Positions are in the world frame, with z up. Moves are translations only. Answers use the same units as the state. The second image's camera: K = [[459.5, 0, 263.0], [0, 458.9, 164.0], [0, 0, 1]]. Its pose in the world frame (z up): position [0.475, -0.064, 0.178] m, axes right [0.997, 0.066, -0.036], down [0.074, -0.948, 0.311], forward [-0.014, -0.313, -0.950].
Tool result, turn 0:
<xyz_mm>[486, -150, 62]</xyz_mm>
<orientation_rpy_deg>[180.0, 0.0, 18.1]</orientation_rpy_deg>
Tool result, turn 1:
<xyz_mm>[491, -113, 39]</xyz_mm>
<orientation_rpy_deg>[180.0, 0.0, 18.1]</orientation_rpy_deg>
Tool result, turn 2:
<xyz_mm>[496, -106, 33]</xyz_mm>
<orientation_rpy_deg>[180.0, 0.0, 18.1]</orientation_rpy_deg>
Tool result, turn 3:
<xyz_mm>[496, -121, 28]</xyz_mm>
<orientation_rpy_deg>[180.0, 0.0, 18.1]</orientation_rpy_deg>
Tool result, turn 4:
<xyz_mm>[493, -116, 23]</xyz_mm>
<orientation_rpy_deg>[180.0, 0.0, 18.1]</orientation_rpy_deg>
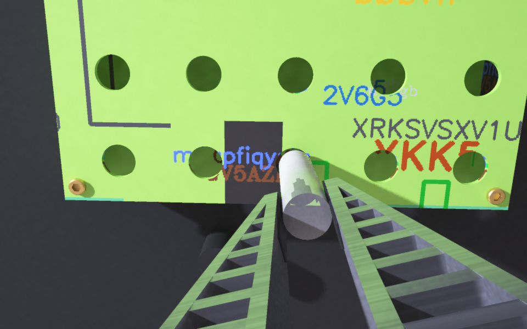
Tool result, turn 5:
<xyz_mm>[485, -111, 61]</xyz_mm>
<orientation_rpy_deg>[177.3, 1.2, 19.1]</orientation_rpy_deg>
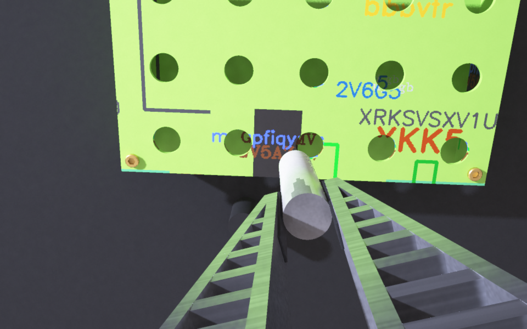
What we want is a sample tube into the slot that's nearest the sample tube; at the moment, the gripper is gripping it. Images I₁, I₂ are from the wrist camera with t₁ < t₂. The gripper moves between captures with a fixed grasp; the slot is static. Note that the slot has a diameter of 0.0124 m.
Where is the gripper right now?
[485, -111, 61]
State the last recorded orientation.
[177.3, 1.2, 19.1]
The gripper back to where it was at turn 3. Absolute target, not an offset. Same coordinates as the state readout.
[496, -121, 28]
